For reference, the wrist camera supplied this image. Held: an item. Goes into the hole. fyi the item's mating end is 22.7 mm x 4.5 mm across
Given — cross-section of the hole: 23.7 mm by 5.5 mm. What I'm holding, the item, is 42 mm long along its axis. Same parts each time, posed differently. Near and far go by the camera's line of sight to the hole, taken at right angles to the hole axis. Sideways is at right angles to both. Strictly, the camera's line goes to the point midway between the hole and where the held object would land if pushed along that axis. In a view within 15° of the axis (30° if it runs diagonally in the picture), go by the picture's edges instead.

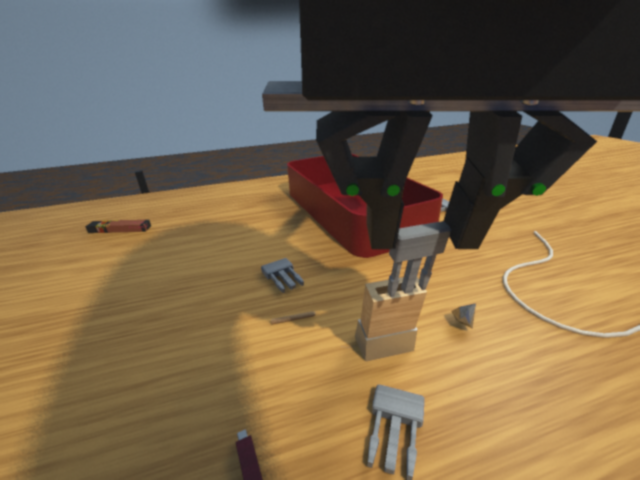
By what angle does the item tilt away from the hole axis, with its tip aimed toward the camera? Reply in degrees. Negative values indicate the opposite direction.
0.0

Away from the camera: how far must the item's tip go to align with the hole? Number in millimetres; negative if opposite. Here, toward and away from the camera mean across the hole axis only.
8.1

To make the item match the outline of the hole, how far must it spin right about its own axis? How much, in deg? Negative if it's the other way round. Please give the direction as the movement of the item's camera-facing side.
-2.5

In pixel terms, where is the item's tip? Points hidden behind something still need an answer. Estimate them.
[406, 290]

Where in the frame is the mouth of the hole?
[395, 287]

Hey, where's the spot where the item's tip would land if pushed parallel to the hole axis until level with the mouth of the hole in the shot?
[403, 301]

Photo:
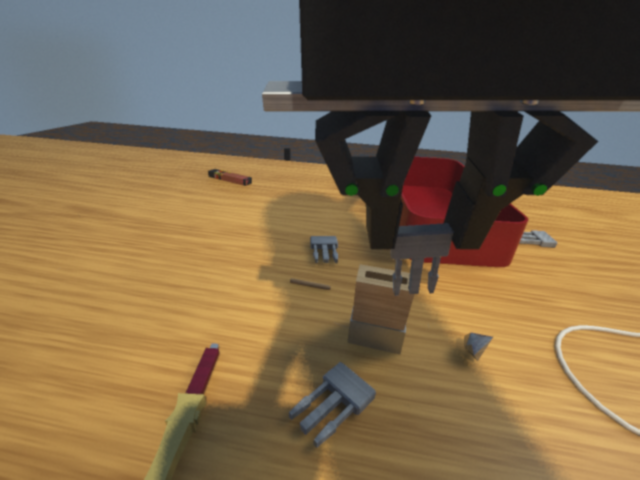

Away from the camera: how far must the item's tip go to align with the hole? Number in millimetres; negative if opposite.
6.7

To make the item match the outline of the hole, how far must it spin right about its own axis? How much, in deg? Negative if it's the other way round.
-14.4

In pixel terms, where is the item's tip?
[413, 291]

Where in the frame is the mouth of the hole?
[386, 277]

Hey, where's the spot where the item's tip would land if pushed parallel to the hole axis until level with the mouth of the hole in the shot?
[412, 293]

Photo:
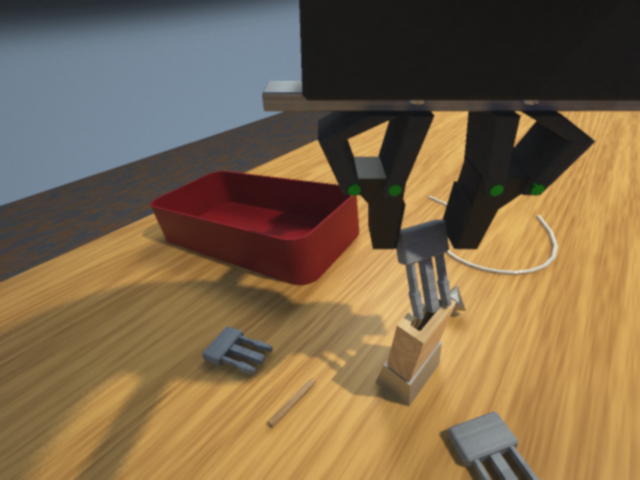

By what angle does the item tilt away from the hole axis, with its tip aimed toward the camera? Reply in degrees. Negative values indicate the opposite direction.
22.6

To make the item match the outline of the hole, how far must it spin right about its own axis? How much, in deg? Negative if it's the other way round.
16.9

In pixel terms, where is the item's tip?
[432, 310]

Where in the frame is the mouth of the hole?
[427, 313]

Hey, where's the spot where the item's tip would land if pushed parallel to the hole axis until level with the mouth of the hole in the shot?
[431, 313]

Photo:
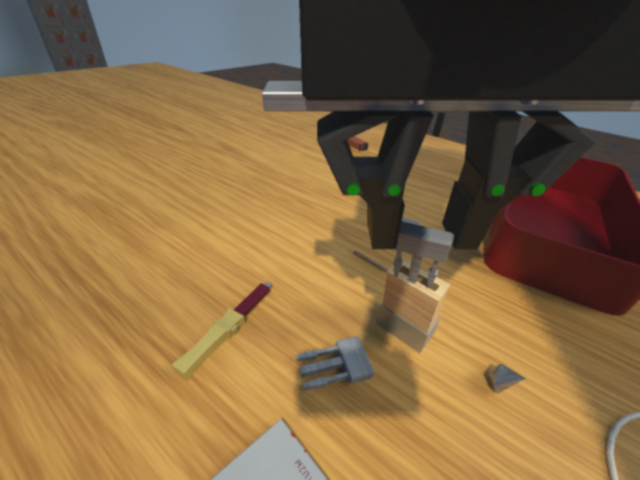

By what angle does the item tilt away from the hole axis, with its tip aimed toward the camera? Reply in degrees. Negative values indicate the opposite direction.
-8.0

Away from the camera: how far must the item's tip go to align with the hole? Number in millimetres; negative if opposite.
4.6

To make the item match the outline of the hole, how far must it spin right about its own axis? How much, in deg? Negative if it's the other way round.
-16.3

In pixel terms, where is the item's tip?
[413, 278]

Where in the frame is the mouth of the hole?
[418, 277]

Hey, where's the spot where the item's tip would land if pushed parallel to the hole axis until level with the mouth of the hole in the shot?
[412, 282]

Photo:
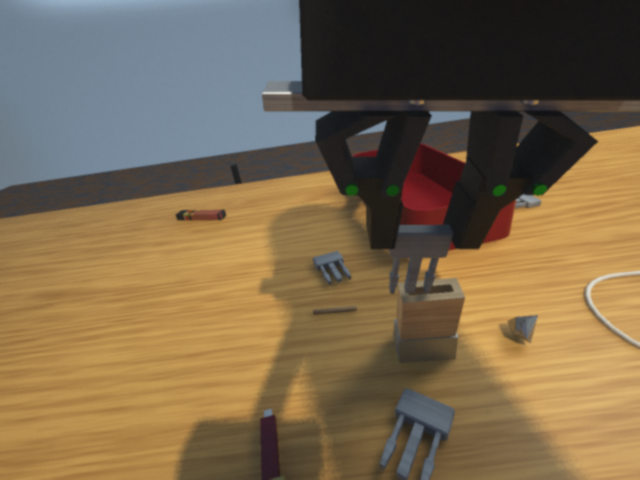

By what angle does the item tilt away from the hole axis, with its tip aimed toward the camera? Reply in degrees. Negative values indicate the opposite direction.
2.3

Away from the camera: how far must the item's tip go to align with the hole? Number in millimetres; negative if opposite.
4.8

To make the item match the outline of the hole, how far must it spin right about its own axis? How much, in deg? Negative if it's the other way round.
1.1

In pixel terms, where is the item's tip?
[408, 290]

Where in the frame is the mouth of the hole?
[430, 289]

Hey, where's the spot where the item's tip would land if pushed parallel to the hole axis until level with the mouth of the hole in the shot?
[408, 293]

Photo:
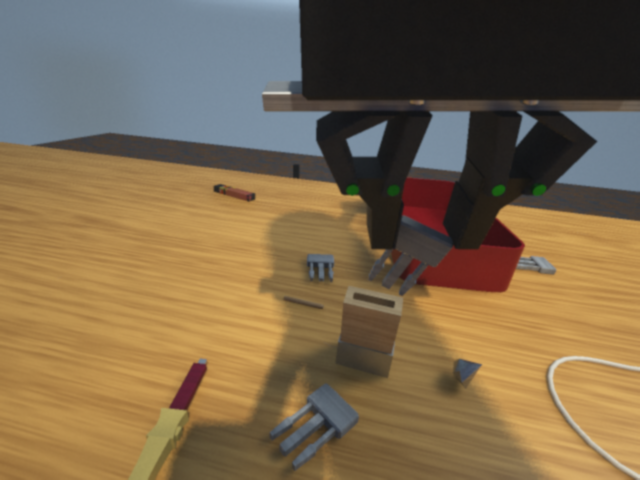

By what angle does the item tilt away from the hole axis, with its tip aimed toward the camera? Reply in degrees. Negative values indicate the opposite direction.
-1.3

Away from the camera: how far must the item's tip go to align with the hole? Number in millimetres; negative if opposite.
1.1

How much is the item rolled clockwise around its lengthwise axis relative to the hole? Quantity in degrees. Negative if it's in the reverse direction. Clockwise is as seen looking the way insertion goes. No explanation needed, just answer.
0.4

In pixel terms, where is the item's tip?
[385, 285]

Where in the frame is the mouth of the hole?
[373, 300]

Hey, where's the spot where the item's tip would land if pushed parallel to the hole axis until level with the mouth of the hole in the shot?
[382, 303]

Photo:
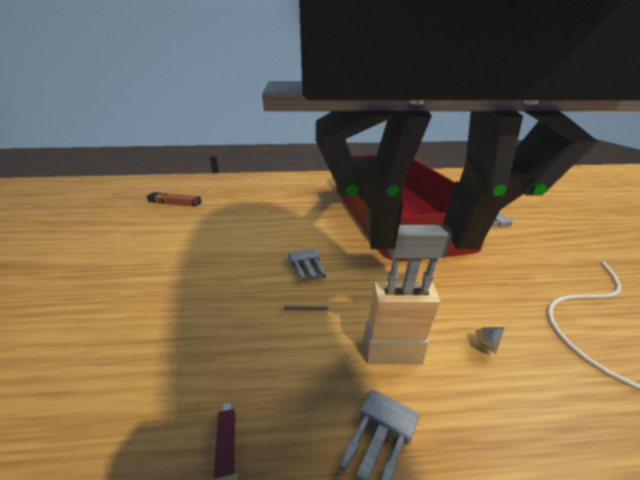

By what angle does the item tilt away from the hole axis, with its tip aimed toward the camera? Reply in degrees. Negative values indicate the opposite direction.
0.0

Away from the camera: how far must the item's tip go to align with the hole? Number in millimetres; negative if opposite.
0.0

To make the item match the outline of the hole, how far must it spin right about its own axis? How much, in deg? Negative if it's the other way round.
0.0

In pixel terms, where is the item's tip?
[406, 290]

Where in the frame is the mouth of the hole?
[406, 291]

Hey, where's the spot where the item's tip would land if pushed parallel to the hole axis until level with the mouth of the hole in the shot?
[406, 291]

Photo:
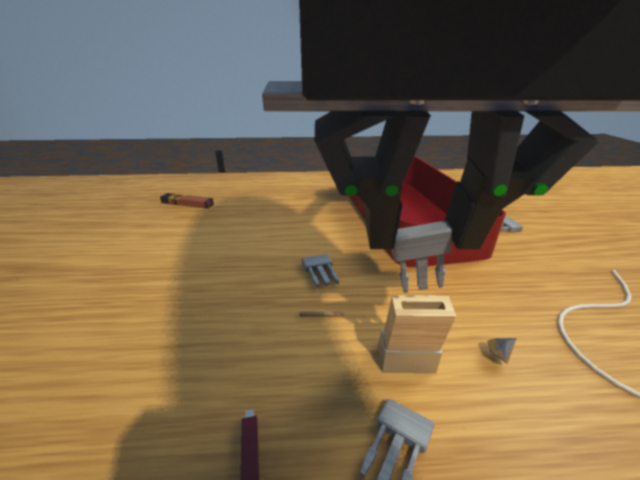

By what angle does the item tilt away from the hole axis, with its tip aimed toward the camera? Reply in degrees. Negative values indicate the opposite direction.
-7.7

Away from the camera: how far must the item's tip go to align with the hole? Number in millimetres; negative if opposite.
-1.9

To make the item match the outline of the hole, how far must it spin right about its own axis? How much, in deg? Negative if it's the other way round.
-0.8

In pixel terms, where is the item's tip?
[422, 287]

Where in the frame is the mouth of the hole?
[423, 305]

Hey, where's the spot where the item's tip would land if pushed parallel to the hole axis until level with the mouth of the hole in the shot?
[418, 300]
